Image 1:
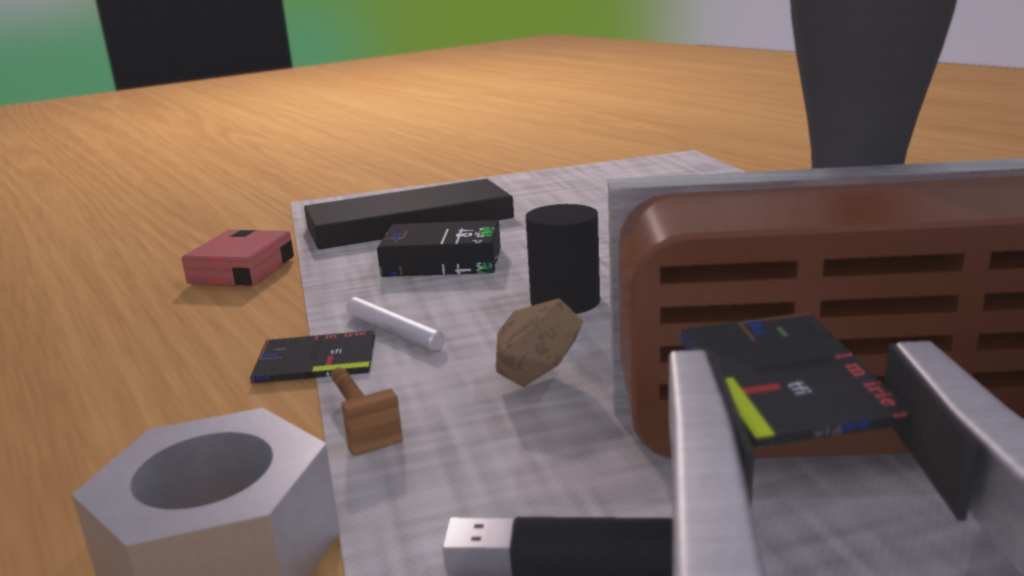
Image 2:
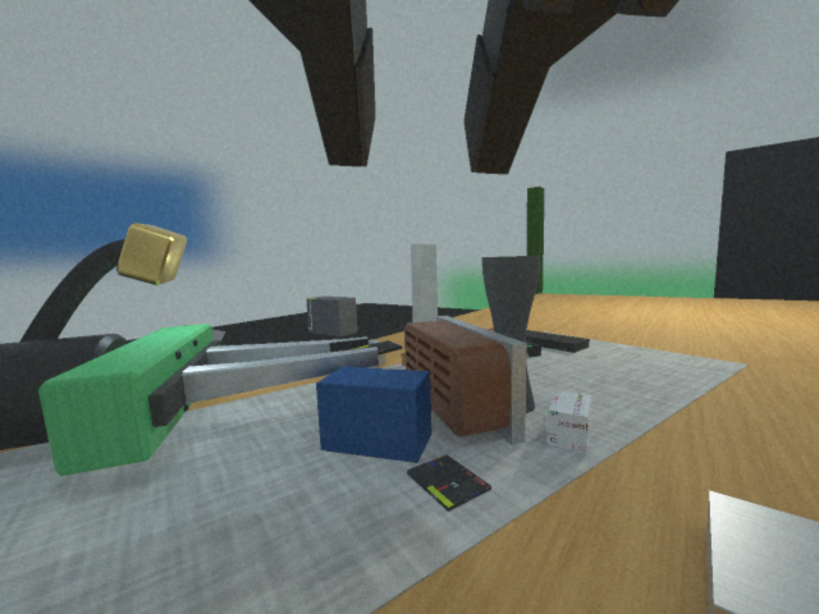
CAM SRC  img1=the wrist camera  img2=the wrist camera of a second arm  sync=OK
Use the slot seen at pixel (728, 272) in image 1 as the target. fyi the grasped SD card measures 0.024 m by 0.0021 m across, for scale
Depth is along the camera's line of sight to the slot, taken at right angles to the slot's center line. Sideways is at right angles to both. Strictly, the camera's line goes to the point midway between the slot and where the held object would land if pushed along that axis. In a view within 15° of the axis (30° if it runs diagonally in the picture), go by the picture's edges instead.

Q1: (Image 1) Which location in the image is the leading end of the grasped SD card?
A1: [744, 325]
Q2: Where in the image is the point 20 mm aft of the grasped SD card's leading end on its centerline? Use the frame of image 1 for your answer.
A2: [796, 386]
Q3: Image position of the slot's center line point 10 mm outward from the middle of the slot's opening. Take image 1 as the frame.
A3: [739, 292]
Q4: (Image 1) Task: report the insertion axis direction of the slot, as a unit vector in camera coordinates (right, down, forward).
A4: [0.03, -0.37, 0.93]
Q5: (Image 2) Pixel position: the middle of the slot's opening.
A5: [410, 335]
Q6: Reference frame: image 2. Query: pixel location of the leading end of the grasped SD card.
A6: [395, 344]
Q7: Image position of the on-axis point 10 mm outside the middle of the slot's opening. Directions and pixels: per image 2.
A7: [397, 336]
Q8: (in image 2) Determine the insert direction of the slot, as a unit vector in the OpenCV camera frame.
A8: [0.95, -0.07, 0.29]
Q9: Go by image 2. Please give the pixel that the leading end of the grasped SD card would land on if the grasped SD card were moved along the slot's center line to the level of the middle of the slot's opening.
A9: [411, 342]
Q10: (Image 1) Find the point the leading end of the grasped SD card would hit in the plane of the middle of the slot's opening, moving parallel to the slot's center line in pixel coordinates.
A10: [730, 299]
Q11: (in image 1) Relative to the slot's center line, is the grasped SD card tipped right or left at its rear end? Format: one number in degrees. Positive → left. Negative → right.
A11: -8
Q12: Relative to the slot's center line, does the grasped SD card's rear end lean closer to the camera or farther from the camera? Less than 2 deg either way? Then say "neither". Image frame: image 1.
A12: farther
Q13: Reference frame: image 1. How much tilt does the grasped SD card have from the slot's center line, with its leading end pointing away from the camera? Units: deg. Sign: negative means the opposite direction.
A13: -10
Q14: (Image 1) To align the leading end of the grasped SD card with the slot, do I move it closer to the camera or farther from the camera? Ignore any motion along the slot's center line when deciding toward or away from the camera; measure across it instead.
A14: closer
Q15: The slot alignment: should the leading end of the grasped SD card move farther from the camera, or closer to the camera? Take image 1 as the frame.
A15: closer
